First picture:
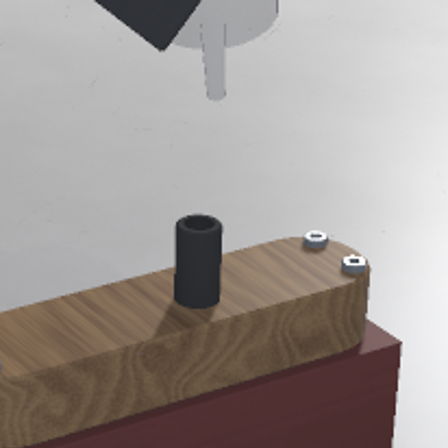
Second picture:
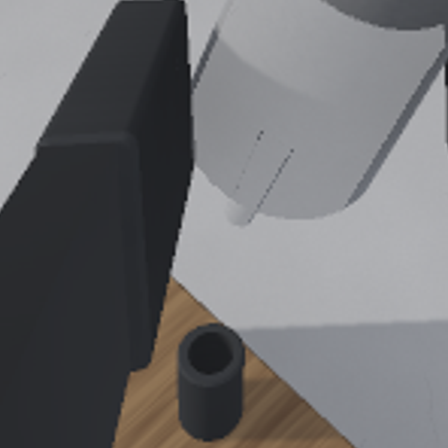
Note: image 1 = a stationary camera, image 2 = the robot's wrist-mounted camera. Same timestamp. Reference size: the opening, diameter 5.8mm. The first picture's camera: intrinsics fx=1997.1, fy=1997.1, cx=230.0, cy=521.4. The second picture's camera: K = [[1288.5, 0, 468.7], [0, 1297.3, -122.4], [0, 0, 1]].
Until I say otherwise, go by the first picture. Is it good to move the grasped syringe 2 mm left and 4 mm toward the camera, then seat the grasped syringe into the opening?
Not yet. That move goes the wrong way. Tilt the grasped syringe's top 4 deg right and 15 deg away from the camera, pivoting on its tip. Move the grasped syringe 2 mm left and 4 mm away from the camera. Then slide it straight in.
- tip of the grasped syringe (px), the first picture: (216,95)
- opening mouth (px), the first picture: (199,223)
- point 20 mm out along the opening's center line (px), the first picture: (202,119)
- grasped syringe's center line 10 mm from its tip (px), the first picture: (213,46)
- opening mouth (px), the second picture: (210,352)
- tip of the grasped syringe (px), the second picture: (238,214)
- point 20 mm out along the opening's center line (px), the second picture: (210,265)
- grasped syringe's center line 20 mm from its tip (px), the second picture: (291,112)
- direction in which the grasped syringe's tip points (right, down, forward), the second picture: [-0.39, 0.69, 0.61]
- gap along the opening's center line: 26 mm
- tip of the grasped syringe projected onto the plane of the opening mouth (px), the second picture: (236,330)
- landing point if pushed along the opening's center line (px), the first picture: (211,232)
